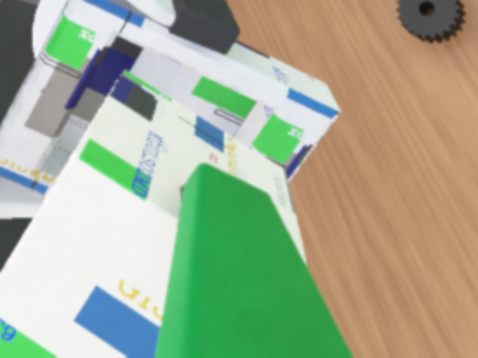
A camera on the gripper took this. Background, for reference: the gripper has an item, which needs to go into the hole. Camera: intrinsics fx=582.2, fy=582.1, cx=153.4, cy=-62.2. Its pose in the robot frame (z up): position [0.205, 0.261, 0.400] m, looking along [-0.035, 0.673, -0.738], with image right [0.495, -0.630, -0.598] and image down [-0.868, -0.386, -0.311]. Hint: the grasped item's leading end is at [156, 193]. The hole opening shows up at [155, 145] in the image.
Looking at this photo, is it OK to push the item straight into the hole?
Not yet. Swing the item's back end 7° to the right and 14° further from the camera, pivoting on its leading end. Twist it 2° anticlockwise, as seen from its back end. Then guide it straight in.

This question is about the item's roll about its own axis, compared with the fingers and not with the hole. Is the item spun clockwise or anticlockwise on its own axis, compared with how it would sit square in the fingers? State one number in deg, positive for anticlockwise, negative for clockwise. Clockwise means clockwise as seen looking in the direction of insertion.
1

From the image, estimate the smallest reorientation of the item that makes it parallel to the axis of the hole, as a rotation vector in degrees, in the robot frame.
[13, -8, -5]

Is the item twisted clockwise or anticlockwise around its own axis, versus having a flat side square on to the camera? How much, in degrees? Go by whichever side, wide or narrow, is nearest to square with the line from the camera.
Clockwise, 19°

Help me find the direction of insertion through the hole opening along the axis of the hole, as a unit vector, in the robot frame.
[0.24, 0.76, -0.61]

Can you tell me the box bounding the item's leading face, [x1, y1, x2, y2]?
[34, 68, 285, 316]

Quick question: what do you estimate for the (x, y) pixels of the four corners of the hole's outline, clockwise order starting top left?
[116, 38], [276, 113], [189, 239], [38, 175]

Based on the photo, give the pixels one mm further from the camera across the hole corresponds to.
3.0

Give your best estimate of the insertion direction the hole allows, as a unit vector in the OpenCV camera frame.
[0.00, -0.31, 0.95]

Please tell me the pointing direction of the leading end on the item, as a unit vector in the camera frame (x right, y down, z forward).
[0.12, -0.07, 0.99]

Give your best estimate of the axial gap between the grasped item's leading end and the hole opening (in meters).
0.018 m

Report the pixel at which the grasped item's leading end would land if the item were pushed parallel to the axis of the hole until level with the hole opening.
[156, 146]
